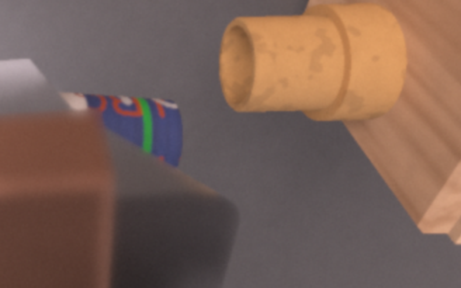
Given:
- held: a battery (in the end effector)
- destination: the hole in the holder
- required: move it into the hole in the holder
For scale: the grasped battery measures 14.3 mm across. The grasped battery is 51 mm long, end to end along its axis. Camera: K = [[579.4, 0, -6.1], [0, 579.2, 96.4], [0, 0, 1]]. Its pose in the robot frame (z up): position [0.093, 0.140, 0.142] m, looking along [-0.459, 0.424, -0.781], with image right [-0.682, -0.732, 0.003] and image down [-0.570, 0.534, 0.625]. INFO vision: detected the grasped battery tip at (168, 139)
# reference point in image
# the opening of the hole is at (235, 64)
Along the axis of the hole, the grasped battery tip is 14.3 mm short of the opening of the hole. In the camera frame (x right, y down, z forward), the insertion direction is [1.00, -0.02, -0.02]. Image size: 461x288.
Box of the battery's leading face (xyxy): [154, 99, 184, 179]
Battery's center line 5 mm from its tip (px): (141, 137)
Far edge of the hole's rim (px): (221, 67)
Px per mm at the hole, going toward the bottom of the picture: 5.3
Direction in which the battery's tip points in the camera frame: [1.00, 0.07, 0.07]
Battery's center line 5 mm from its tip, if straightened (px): (140, 140)
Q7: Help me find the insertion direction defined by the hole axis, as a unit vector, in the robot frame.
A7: [-0.66, -0.75, 0.00]
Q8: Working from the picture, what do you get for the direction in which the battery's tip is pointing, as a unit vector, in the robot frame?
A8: [-0.75, -0.66, -0.01]
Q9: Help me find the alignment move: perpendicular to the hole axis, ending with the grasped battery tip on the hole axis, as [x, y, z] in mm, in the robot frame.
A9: [5.5, -4.8, -12.3]
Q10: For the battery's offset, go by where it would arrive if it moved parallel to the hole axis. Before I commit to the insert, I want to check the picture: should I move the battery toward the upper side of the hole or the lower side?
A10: Move it toward the upper side in the picture.
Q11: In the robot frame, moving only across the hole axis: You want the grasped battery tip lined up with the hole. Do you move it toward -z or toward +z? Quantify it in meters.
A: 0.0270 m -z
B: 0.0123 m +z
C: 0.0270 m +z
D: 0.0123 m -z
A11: D
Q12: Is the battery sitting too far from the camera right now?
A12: No
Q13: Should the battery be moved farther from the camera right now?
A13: Yes
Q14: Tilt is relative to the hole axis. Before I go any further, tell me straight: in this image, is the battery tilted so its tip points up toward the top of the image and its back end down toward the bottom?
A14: No
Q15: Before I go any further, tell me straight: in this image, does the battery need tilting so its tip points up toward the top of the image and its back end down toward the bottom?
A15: Yes
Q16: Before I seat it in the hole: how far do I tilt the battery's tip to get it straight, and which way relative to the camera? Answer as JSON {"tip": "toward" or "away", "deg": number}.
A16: {"tip": "toward", "deg": 4.8}
